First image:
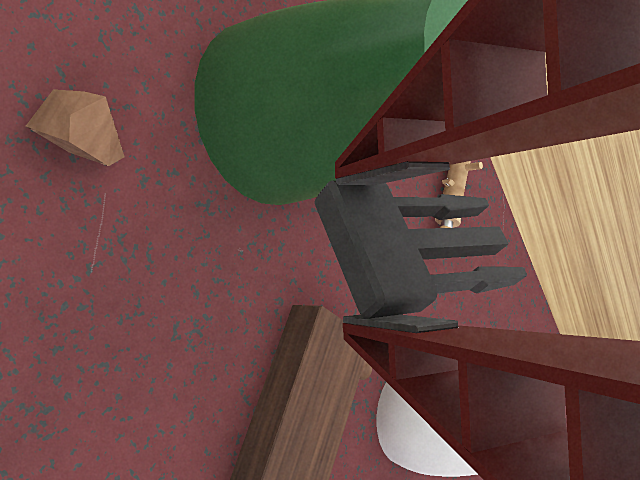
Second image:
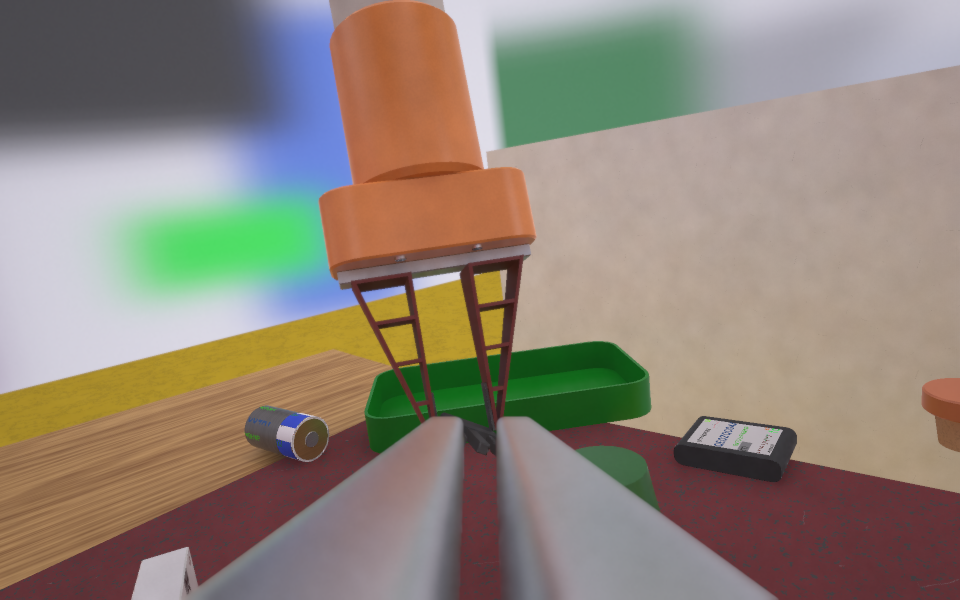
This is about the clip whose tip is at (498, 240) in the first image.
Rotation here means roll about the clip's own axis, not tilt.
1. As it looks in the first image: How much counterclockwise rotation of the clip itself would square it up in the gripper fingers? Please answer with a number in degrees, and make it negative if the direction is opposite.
-30
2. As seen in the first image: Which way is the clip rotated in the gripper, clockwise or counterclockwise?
Counterclockwise
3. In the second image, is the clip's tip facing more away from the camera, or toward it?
Toward
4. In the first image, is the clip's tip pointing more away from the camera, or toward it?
Away
